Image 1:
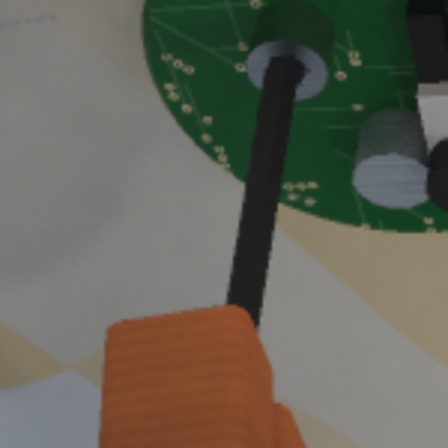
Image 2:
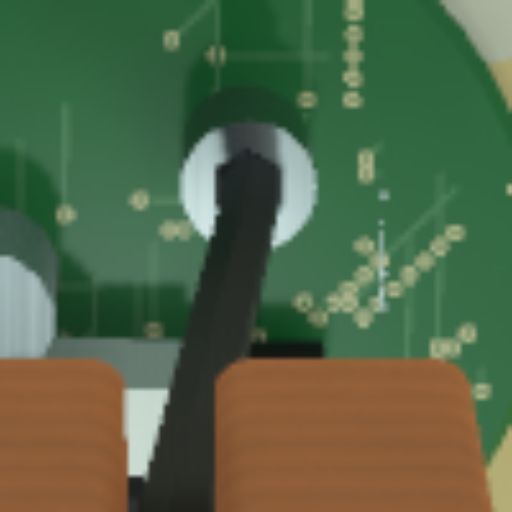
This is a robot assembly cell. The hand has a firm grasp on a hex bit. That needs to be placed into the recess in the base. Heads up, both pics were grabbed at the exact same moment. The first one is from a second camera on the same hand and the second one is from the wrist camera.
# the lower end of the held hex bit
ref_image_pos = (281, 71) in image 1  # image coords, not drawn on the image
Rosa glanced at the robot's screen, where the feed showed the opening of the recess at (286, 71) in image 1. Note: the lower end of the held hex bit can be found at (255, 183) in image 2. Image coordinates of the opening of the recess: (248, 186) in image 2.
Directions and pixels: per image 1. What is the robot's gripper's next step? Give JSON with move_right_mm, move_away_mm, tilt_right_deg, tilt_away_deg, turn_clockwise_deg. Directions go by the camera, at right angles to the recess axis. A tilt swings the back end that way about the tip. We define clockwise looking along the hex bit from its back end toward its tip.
{"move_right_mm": 0.4, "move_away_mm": 0.2, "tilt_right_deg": -2, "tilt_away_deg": -8, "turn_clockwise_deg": 1}
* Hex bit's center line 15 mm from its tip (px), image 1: (257, 219)
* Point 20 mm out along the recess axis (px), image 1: (249, 251)
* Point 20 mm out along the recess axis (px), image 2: (264, 378)
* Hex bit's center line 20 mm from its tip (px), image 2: (211, 367)
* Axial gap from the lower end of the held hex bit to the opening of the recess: 0.3 mm
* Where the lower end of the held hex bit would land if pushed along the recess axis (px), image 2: (254, 180)
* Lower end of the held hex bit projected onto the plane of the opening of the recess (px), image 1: (282, 68)
